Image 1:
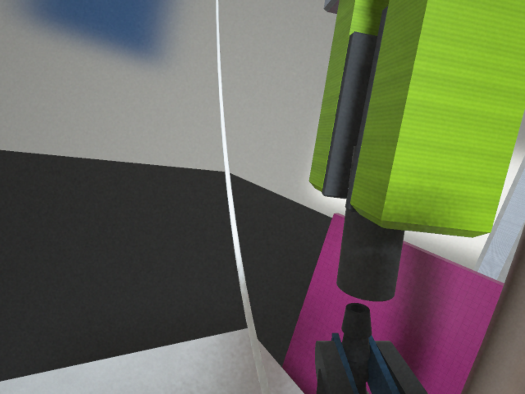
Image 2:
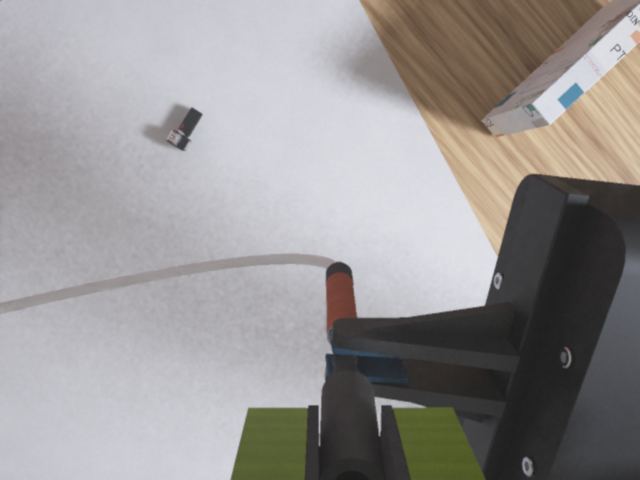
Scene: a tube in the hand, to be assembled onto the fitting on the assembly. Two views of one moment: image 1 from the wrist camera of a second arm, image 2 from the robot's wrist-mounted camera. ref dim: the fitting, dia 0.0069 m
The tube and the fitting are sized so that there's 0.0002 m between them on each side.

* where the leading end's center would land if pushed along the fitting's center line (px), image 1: [363, 308]
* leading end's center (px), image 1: [364, 288]

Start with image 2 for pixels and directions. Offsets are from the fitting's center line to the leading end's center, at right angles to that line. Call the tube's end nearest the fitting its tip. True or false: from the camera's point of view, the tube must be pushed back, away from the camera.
True

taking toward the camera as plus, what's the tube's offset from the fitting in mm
+1 mm
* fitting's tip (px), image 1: [357, 308]
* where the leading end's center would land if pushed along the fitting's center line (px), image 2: [346, 381]
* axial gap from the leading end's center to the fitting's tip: 5 mm

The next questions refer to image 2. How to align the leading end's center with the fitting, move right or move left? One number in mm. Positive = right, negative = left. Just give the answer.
0

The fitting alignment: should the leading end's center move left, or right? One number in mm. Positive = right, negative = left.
0
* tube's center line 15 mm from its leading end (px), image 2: [349, 430]
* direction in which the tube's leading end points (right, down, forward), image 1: [-0.08, 0.98, 0.16]
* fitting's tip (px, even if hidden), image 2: [346, 385]
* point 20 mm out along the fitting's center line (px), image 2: [350, 441]
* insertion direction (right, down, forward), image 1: [0.00, 0.98, 0.19]
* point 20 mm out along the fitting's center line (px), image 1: [362, 225]

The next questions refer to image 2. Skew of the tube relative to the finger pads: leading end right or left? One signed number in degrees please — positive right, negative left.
1

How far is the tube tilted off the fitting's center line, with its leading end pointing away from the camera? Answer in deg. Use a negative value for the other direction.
5
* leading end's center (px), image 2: [347, 393]
